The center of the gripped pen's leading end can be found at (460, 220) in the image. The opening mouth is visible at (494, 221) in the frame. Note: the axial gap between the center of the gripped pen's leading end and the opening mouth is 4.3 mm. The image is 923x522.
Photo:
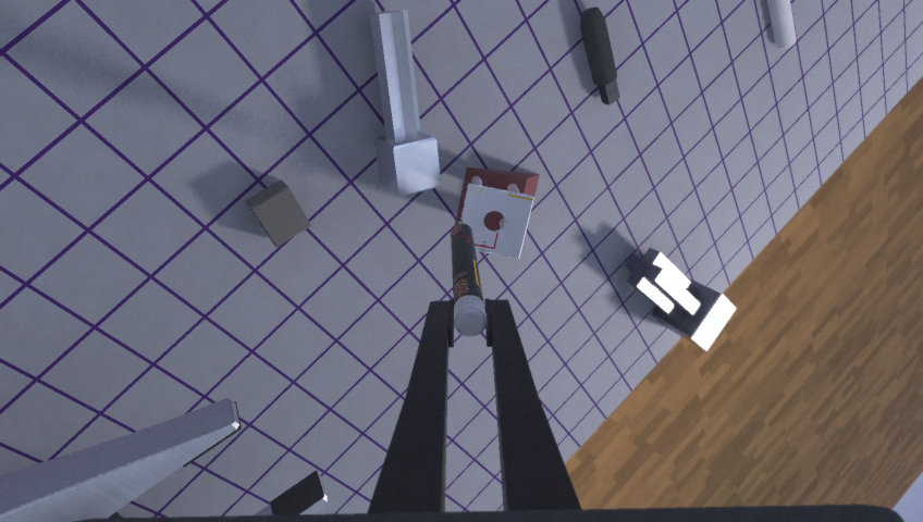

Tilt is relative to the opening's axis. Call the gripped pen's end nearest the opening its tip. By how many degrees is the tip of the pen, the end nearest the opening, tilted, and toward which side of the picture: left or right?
2° to the left
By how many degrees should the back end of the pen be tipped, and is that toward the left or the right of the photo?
2°, toward the left.
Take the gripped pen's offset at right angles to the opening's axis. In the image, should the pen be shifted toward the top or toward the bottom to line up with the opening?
Toward the bottom
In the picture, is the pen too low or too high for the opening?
It's too high in the picture.
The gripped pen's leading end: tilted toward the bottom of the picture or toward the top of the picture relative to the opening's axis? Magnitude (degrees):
Up, 1°
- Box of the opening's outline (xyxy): [483, 211, 504, 231]
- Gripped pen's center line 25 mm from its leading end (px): (462, 237)
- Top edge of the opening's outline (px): (494, 211)
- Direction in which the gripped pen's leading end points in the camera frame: [-0.03, -0.33, 0.94]
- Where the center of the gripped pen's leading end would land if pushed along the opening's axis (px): (460, 218)
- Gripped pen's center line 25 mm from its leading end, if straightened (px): (460, 236)
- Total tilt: 2°
